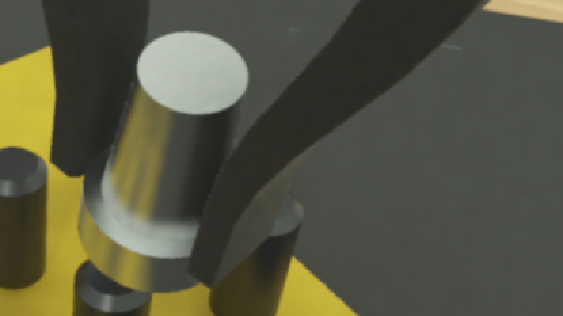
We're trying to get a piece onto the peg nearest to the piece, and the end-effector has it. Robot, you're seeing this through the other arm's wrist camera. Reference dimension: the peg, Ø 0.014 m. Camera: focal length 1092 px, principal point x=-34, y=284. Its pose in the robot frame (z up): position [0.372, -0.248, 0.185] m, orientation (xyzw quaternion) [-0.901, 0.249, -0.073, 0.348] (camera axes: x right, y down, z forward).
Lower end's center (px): x=154, y=228
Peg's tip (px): x=114, y=274
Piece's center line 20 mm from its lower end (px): x=172, y=153
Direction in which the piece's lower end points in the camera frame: [0.01, 0.53, 0.85]
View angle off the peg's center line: 42°
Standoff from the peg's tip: 10.0 mm
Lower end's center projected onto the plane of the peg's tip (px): x=149, y=268
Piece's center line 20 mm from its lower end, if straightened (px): x=165, y=137

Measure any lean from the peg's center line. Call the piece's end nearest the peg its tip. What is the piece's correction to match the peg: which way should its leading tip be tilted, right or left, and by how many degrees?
Right, 4 degrees

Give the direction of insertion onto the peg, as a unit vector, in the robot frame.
[0.00, 0.00, -1.00]

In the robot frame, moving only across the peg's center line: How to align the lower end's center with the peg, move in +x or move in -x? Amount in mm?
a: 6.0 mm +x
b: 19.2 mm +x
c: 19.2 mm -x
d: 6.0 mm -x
d

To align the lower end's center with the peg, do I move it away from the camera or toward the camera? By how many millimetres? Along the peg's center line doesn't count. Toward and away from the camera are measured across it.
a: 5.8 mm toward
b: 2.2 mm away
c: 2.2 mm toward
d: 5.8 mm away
c

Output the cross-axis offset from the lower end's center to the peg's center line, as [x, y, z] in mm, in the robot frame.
[-6.0, 2.2, 0.0]

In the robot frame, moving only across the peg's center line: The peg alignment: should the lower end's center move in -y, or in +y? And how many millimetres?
2.2 mm +y

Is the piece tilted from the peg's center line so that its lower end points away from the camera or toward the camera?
Away
